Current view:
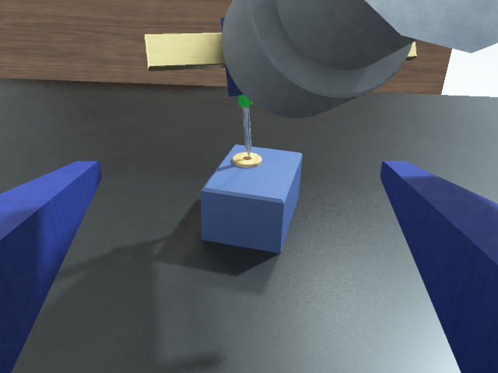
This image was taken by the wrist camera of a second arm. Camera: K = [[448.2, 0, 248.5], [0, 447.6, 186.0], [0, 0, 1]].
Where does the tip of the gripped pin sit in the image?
(248,156)
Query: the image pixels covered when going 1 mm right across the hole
1.6
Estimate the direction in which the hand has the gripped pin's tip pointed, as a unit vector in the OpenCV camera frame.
[0.06, 0.88, 0.46]
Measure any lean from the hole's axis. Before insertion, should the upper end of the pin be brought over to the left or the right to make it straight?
right
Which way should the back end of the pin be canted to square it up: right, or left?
It should be canted right.
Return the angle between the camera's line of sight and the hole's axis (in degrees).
65
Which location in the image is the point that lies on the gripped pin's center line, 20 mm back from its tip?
(247,126)
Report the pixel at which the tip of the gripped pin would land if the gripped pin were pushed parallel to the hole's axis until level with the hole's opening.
(248,157)
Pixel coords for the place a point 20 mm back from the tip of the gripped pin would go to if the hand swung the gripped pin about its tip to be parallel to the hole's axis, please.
(249,126)
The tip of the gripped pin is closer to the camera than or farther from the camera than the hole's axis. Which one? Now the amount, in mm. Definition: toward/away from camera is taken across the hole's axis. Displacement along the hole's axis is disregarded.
0 mm
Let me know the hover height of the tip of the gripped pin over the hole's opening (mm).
1
